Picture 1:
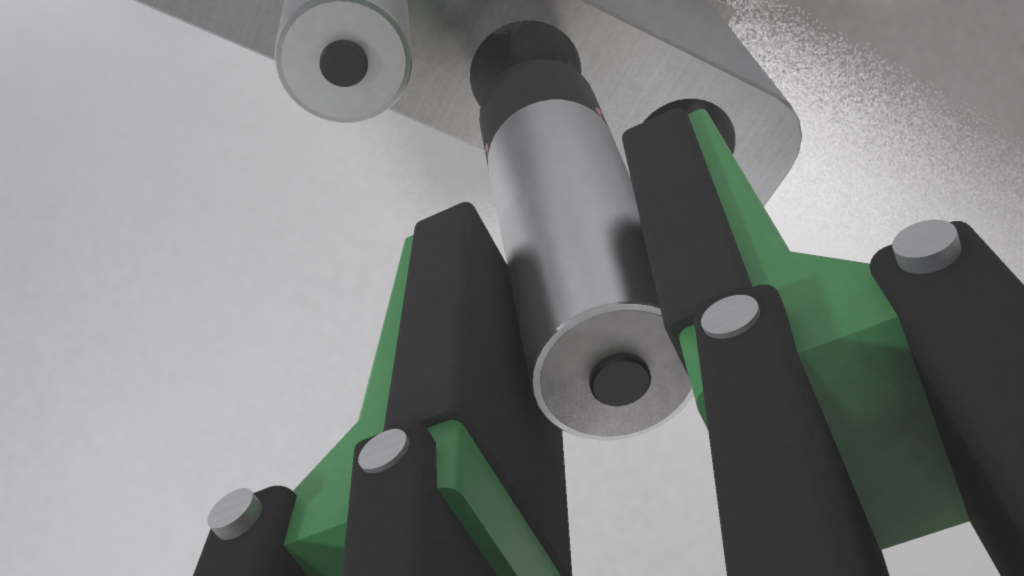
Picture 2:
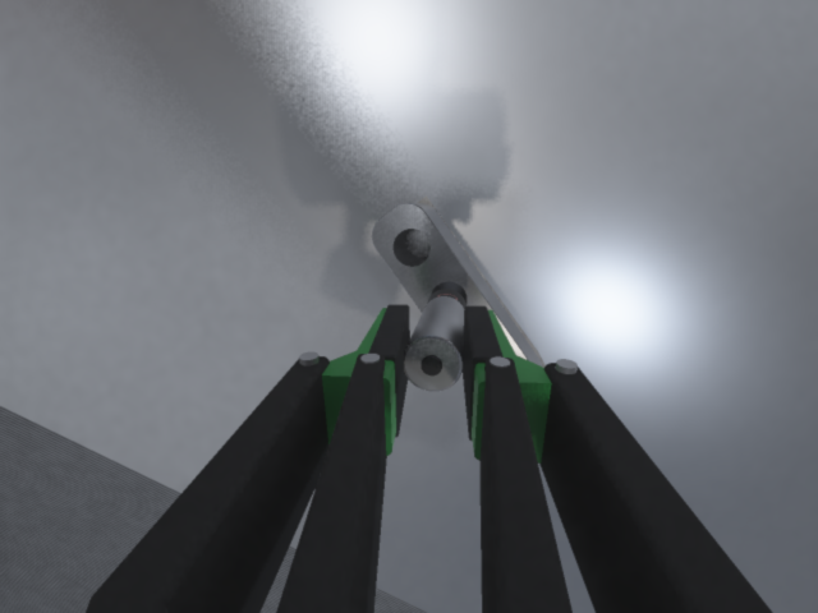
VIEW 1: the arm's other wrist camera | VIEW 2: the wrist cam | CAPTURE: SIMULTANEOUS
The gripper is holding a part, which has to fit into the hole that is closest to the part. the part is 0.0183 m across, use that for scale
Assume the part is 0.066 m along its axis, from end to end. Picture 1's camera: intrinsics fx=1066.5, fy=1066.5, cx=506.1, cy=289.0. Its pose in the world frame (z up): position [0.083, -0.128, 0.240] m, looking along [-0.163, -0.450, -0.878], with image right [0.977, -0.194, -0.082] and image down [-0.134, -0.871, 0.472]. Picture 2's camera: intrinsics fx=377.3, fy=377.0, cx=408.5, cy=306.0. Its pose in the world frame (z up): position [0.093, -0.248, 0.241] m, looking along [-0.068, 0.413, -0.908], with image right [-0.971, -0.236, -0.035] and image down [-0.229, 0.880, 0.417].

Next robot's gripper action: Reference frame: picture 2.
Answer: It's lined up and straight, so push it straight in.
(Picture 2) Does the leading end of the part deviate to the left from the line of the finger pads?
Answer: No
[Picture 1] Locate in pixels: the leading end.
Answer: x=538, y=114
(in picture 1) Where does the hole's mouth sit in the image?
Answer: x=525, y=74
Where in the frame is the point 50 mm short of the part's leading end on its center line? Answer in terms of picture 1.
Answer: x=593, y=295
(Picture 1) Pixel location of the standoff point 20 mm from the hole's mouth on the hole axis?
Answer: x=541, y=126
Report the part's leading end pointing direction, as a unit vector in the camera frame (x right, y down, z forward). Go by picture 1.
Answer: [-0.10, -0.55, 0.83]
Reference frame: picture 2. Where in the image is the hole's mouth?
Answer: x=448, y=299
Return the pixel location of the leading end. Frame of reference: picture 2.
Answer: x=446, y=307
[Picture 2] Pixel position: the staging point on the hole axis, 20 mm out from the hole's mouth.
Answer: x=445, y=310
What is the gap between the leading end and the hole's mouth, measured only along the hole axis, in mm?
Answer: 16 mm
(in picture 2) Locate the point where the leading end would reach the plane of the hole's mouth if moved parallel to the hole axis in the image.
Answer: x=448, y=299
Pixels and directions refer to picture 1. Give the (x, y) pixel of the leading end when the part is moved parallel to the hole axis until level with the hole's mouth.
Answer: x=525, y=75
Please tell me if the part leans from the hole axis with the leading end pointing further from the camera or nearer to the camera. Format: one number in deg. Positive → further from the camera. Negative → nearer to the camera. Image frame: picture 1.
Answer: 0
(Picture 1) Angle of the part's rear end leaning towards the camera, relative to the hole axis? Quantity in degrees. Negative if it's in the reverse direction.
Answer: 0
